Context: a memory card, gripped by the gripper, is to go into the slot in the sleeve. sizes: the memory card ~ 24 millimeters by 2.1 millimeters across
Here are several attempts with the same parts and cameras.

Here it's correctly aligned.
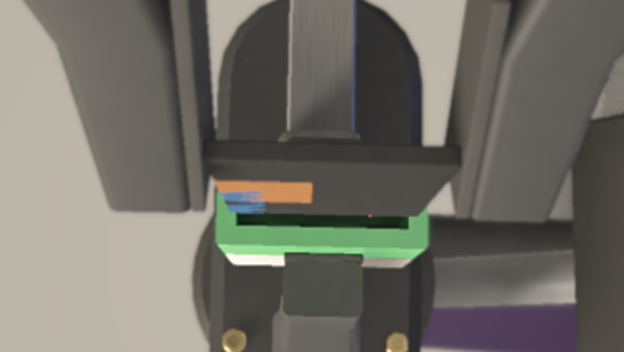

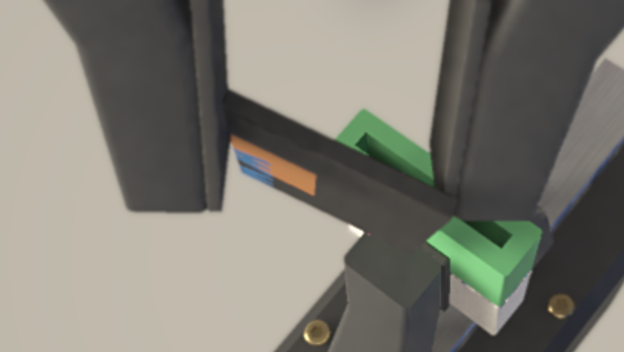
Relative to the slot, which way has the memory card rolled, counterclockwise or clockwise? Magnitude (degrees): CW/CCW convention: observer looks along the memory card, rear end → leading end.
14° counterclockwise

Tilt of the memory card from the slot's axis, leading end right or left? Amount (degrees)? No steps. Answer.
7° left

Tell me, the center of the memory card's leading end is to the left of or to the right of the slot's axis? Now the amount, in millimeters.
13.4 mm left

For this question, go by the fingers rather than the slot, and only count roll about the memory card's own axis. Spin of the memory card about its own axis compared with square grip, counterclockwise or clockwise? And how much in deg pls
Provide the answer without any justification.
25° clockwise

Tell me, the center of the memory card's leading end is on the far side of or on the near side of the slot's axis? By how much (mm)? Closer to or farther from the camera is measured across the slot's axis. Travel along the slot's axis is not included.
1.3 mm to the near side

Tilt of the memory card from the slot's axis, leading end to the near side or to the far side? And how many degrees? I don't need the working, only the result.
15° to the far side

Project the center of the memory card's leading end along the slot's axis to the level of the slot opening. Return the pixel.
[332, 215]

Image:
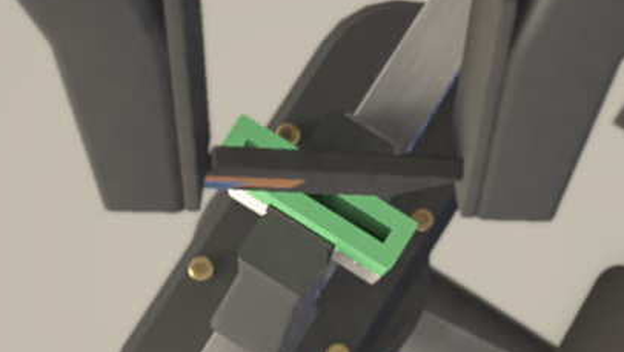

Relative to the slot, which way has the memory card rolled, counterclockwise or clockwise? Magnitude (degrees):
31° counterclockwise

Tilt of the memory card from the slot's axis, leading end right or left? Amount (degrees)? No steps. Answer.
9° left

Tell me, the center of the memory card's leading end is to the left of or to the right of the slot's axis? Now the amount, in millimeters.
2.8 mm left

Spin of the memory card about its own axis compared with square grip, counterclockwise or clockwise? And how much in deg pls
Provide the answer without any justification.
0°

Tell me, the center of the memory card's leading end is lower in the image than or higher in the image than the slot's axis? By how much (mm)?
1.3 mm lower

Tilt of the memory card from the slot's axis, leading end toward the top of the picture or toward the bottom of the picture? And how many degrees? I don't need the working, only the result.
6° up

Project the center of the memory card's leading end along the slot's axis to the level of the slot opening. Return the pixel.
[295, 200]

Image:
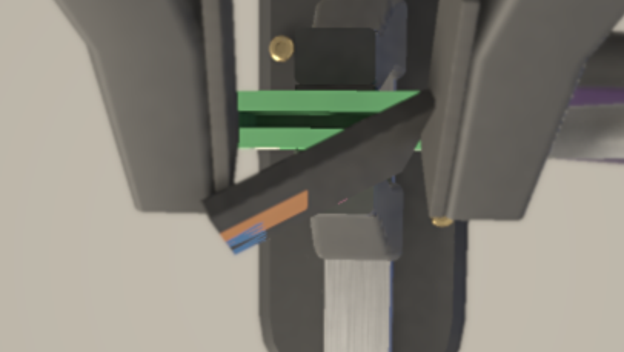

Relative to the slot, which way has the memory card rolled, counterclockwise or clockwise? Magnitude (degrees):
28° counterclockwise

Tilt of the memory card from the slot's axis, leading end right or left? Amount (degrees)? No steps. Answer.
8° left

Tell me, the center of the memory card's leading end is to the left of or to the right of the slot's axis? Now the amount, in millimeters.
0.1 mm left

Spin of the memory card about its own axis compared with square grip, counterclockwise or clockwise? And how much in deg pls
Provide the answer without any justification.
28° counterclockwise

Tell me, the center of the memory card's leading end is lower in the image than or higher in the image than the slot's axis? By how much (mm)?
11.3 mm lower

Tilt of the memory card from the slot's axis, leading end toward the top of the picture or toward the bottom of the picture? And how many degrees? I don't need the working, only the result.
12° down

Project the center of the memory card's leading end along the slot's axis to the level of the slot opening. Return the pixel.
[324, 202]

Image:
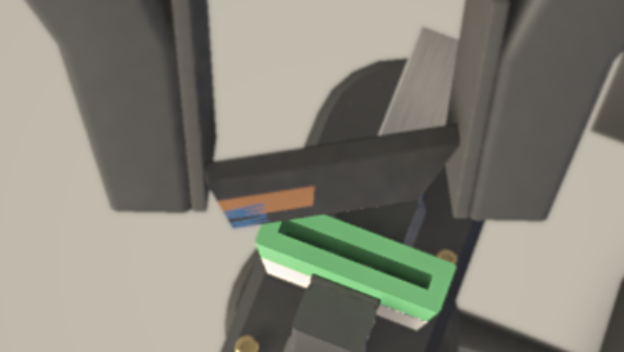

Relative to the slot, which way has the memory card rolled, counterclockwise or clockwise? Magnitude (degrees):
31° counterclockwise

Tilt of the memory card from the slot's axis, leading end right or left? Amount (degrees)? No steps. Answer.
1° left

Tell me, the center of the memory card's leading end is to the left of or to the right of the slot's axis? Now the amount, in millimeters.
4.6 mm left

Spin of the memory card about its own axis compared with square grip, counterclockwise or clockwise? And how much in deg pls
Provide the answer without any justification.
10° counterclockwise

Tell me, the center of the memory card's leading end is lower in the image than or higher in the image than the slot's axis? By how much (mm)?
2.5 mm higher

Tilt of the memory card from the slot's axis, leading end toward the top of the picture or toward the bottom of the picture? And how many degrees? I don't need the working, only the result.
4° up

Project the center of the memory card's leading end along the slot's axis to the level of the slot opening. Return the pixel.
[324, 237]

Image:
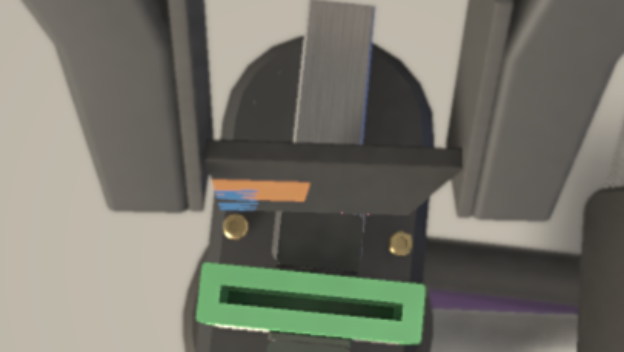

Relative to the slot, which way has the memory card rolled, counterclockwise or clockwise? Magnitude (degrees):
5° counterclockwise

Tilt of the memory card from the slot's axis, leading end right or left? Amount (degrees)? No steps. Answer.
3° left

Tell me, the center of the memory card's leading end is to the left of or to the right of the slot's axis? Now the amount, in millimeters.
0.4 mm right

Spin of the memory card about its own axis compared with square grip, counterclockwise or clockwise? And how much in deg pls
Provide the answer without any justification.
0°

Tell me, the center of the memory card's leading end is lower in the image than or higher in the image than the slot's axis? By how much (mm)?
12.4 mm higher

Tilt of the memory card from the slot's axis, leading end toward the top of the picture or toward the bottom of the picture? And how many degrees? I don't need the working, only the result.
0°

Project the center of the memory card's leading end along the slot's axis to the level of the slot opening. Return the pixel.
[314, 210]

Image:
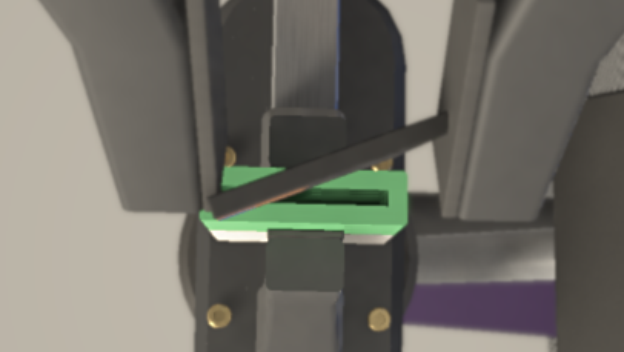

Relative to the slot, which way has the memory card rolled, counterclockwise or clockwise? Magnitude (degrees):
22° counterclockwise

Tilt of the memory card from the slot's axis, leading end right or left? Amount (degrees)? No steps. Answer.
3° left

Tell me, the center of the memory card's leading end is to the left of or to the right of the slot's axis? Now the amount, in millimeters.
0.1 mm left

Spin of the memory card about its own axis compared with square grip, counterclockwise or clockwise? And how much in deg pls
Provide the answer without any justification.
21° counterclockwise

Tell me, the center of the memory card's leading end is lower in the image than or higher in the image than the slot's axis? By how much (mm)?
0.1 mm lower

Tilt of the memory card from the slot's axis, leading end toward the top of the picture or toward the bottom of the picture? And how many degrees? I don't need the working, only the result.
6° up

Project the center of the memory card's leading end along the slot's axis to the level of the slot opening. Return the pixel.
[304, 196]

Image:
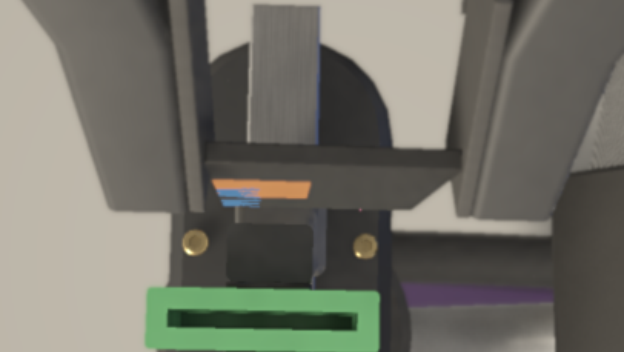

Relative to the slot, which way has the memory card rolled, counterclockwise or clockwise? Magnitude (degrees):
0°

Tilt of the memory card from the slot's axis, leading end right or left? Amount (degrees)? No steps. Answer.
2° left

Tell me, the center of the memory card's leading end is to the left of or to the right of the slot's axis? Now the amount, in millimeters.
7.0 mm right

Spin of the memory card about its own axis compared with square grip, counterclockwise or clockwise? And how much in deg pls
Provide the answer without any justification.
0°

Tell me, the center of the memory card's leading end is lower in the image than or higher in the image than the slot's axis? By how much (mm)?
15.3 mm higher

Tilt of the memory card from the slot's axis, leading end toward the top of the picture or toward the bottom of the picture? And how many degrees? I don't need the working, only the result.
2° up

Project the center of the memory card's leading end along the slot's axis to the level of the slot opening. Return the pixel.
[317, 201]
